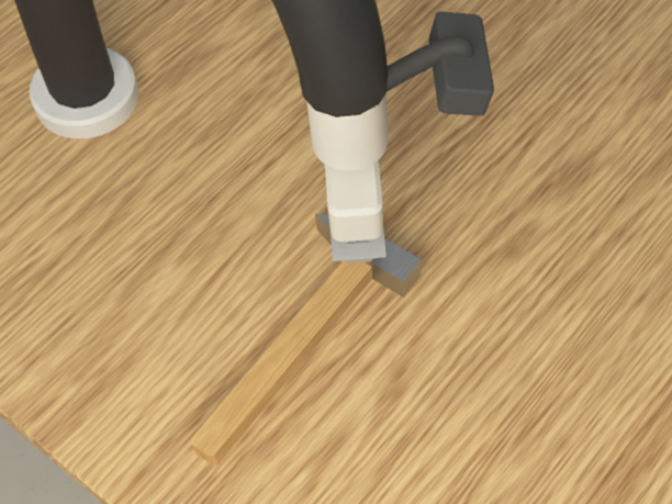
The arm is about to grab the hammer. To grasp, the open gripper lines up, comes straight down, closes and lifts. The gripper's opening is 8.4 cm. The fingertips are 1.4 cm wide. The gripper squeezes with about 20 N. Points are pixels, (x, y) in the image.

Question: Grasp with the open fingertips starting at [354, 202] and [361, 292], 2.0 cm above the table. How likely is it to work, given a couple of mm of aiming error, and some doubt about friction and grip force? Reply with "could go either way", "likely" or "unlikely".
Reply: could go either way
